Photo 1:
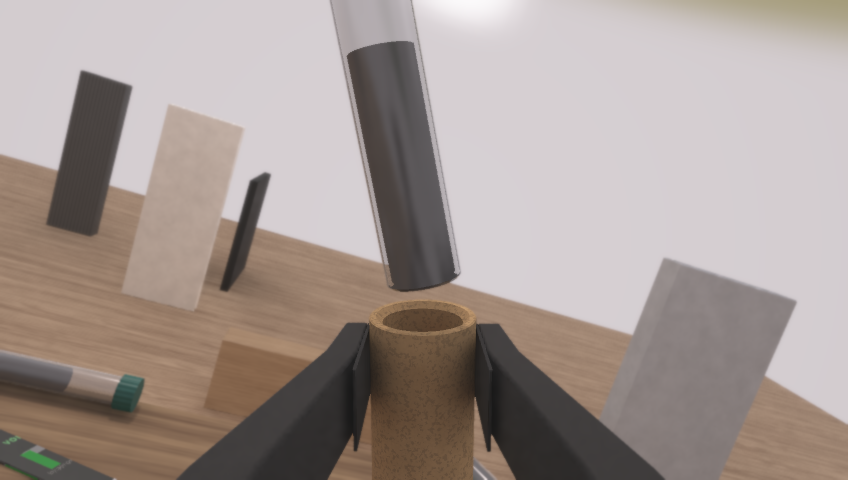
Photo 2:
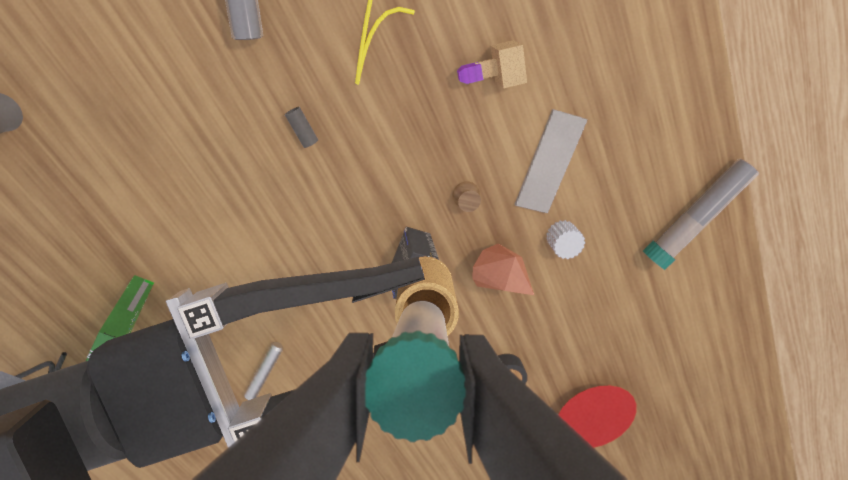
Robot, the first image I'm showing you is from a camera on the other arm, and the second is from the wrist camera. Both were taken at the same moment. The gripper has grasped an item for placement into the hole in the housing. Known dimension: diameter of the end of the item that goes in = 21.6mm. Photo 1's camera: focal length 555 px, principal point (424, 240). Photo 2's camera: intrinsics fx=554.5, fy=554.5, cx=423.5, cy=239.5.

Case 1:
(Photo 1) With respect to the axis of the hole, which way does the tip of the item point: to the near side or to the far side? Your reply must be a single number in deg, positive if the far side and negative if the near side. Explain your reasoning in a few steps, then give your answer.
If it were straight, the item would be seen about 74° from end-on
It's seen about 77° from end-on
Its tail end leans 77 - 74 = 3° to the far side, so its tip points to the near side
Answer: -3
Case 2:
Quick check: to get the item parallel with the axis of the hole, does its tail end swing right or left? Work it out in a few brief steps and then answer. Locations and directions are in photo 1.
Tip at (424, 281)
50 mm back along its center line: (390, 105)
If it were straight, that would be at (424, 101)
The difference has a component of 34.2 px left
At about 3.7 px/mm, that's 34.2 / 3.7 = 9.2 mm
Its tail end leans asin(9.2 / 50) = 11° that way, so its tip points right
Answer: right
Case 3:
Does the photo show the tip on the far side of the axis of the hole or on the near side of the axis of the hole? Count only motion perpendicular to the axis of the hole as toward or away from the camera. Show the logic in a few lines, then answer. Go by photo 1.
Photo 1: tip at (424, 281), hole at (422, 315)
Photo 2: tip at (422, 323), hole at (426, 313)
Let g be the gap along the axis, d the offset away from photo 1's camera, and s the offset to the right in photo 1
s ≈ 0.5 mm
In photo 1 it looks 9.5 mm out along the axis: 0.95 g + 0.32 d = 9.5
In photo 2 it looks -2.3 mm across the axis (right is positive): 0.96 d + 0.27 s = -2.3
Solving: g = 10.9 mm, d = -2.5 mm
Answer: near side
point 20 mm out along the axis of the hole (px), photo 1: (422, 248)
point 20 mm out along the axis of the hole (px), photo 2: (427, 327)
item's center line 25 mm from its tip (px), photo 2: (421, 332)
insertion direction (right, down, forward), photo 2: [-0.01, -0.19, 0.98]
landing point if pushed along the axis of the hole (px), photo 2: (422, 316)
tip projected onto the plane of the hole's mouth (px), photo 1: (424, 317)
